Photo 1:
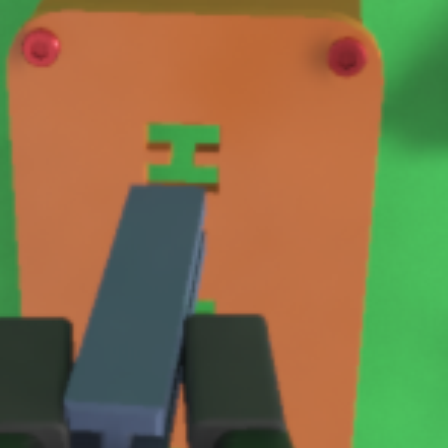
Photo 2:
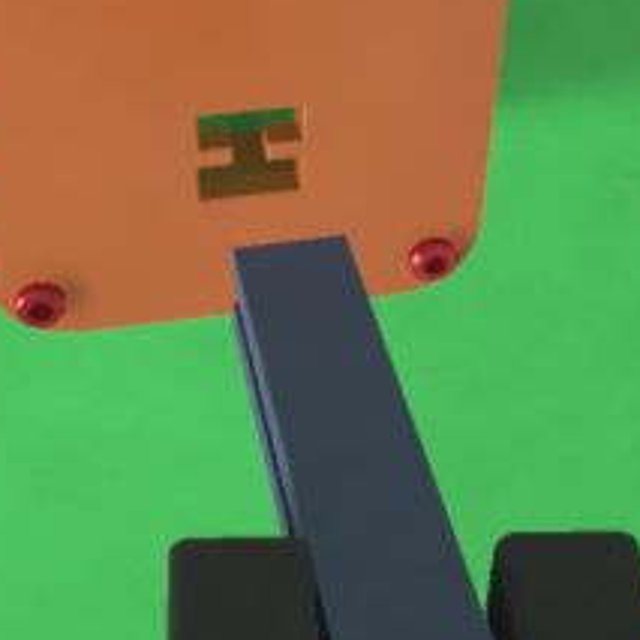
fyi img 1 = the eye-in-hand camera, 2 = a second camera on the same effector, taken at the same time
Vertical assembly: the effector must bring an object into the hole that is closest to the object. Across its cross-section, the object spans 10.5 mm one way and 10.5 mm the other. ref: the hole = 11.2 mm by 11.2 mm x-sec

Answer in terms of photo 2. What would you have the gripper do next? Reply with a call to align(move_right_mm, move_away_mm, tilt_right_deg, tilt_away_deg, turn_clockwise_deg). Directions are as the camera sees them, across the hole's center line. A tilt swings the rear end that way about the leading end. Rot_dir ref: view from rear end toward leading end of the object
align(-0.1, 0.3, 0, 0, 0)
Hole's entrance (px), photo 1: (181, 158)
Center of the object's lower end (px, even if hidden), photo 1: (168, 217)
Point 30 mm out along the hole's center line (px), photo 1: (160, 251)
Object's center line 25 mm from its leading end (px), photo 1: (147, 306)
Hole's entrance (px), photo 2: (251, 154)
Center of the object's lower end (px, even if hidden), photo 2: (287, 278)
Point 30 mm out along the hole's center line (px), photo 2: (311, 365)
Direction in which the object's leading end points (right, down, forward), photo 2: [-0.14, -0.52, 0.84]
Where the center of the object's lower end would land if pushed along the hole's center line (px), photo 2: (251, 152)
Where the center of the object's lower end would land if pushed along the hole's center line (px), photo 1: (181, 160)
